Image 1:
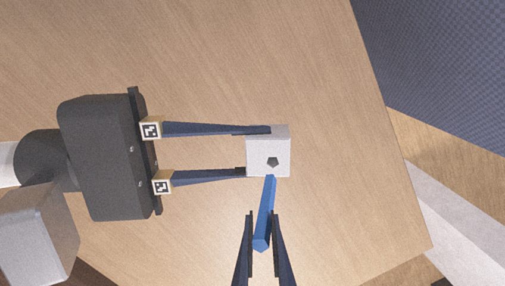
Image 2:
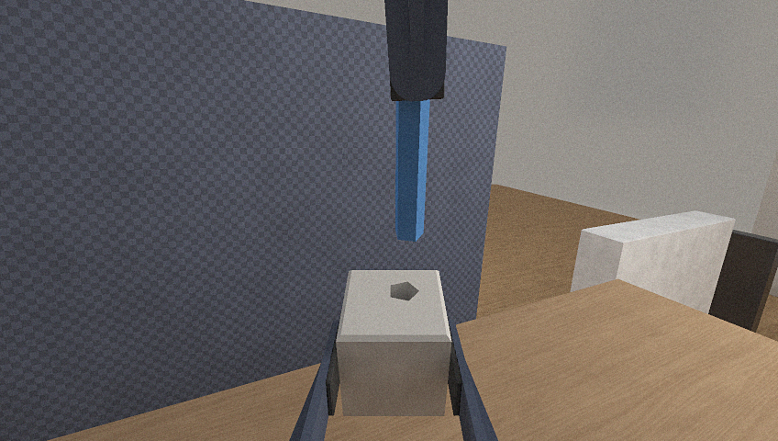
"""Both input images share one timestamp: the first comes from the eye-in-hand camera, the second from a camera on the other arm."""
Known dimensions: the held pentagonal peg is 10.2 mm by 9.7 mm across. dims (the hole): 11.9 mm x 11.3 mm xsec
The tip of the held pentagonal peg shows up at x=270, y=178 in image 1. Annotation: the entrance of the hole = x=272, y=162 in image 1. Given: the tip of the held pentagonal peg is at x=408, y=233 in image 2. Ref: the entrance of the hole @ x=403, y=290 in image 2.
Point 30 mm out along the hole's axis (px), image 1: x=272, y=179
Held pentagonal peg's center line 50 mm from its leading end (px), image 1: x=263, y=220
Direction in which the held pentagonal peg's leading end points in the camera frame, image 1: [0.14, -0.37, 0.92]
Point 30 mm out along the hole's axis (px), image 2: x=404, y=223
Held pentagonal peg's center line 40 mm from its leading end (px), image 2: x=411, y=122
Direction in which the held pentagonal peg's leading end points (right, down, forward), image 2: [0.00, 0.86, 0.51]
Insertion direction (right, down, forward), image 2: [0.00, 0.89, 0.46]
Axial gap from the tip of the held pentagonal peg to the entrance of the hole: 2.7 cm
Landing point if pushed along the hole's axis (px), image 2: x=407, y=293
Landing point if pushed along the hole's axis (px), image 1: x=271, y=163
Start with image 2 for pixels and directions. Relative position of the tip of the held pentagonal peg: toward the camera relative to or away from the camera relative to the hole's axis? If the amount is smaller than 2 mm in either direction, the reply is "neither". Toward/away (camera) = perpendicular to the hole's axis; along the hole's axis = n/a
neither
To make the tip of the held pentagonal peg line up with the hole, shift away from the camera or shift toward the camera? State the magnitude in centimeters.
Away, 0.1 cm
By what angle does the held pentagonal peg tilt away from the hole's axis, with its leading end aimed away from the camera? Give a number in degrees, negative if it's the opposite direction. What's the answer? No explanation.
3.3
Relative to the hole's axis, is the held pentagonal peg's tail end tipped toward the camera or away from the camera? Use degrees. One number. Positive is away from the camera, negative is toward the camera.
-3.3
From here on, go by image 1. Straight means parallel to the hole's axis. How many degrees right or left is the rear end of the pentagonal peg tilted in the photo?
3.3° left.
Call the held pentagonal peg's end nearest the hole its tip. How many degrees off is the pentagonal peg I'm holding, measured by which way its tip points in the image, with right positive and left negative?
3.3°
